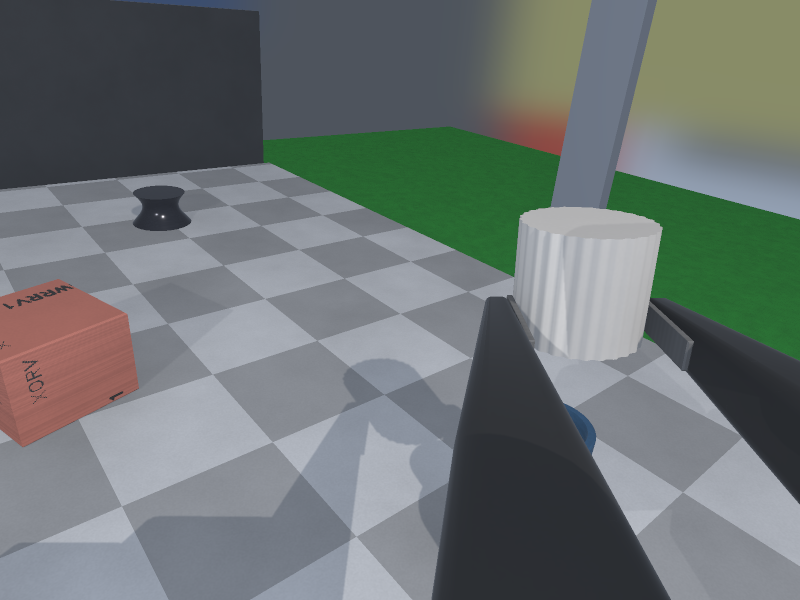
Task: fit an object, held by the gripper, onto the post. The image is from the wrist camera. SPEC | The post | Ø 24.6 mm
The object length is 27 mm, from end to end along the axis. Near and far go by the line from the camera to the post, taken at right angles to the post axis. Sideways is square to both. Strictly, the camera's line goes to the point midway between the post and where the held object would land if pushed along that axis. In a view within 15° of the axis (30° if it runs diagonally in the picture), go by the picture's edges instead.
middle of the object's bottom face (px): (574, 331)
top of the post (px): (549, 424)
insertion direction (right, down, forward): [-0.08, 0.89, 0.45]
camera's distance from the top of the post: 16.1 cm
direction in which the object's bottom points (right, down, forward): [-0.01, 0.93, 0.37]
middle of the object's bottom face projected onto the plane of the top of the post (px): (551, 426)
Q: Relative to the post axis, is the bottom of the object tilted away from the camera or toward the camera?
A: toward
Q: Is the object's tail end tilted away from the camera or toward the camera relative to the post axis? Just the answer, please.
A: away
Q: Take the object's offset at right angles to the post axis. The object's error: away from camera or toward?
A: Toward the camera.
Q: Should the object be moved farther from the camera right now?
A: Yes
